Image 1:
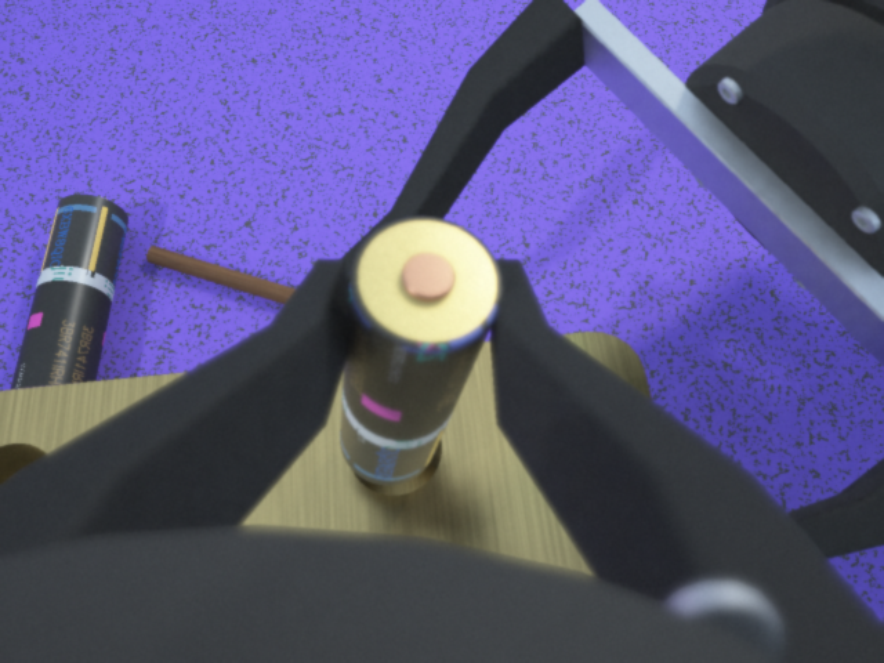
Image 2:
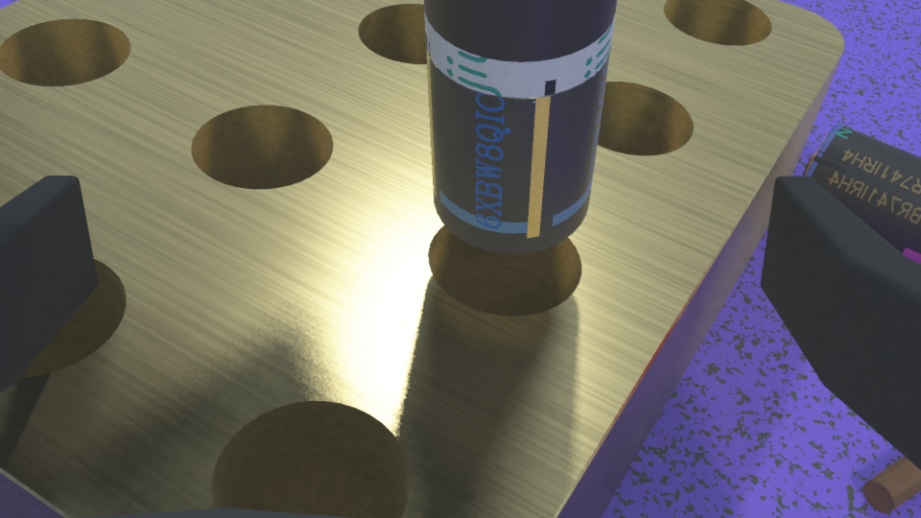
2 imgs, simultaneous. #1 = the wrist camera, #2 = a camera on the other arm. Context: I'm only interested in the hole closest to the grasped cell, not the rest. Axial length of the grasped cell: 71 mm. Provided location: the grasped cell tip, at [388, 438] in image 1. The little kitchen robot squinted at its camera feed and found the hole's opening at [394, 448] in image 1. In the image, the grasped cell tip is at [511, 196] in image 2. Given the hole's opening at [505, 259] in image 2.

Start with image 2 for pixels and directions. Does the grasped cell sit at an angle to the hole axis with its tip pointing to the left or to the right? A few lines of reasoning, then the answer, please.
Tip at [511, 196]
20 mm back along its center line: [516, 79]
If it were straight, that would be at [530, 68]
The difference has a component of 12.5 px to the left
At about 8.38 px/mm, that's 12.5 / 8.38 = 1.5 mm
Its top leans asin(1.5 / 20) = 4° that way, so its tip points to the right
Answer: Right
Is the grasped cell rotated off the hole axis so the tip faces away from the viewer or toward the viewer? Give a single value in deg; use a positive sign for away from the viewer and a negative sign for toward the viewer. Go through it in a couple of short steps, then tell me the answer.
Tip at [511, 196]
20 mm back along its center line: [516, 79]
If it were straight, that would be at [530, 68]
The difference has a component of 11.6 px toward the viewer
At about 4.52 px/mm, that's 11.6 / 4.52 = 2.6 mm
Its top leans asin(2.6 / 20) = 7° that way, so its tip points away from the viewer
Answer: 7
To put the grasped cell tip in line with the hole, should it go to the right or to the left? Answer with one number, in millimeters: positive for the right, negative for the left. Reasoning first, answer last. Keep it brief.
Tip at [511, 196], hole at [505, 259]
Gap along the axis ≈ 10.6 mm
Pushed straight in, it lands at [502, 253]
Its miss has a component of 3.6 px to the left
Scale that way ≈ 7.04 px/mm
Offset = 3.6 / 7.04 = 0.5 mm
Answer: 0.5
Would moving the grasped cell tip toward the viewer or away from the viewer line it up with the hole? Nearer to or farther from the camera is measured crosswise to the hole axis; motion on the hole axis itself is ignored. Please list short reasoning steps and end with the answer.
Image 2: tip at [511, 196], hole at [505, 259]
Image 1: tip at [388, 438], hole at [394, 448]
Let g be the gap along the axis, d the offset away from image 2's camera, and s the offset to the right in image 2
s ≈ -0.5 mm
In image 2 it looks 8.5 mm out along the axis: 0.73 g + 0.68 d = 8.5
In image 1 it looks -1.0 mm across the axis (right is positive): -0.96 d - 0.28 s = -1.0
Solving: g = 10.5 mm, d = 1.2 mm
Answer: Toward
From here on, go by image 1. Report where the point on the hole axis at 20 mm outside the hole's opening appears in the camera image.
[388, 419]
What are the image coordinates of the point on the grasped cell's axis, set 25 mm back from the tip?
[398, 397]
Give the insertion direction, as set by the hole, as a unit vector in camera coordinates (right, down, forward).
[0.00, 0.45, 0.89]
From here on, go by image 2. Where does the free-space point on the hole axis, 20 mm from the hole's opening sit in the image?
[522, 145]
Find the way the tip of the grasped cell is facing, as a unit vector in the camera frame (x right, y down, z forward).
[0.01, 0.64, 0.77]
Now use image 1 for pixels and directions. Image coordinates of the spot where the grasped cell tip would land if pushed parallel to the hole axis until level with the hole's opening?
[391, 452]
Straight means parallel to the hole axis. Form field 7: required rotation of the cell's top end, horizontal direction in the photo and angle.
Left, 8°
